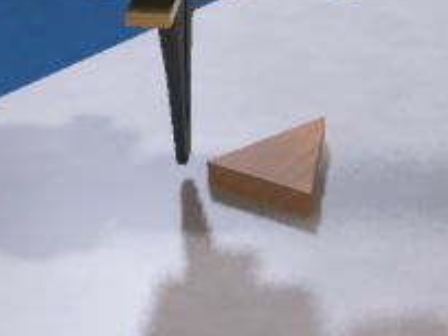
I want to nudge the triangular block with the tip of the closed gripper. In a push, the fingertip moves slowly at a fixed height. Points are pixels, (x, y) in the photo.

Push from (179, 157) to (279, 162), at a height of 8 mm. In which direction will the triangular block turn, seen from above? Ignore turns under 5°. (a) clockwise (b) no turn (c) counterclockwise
c
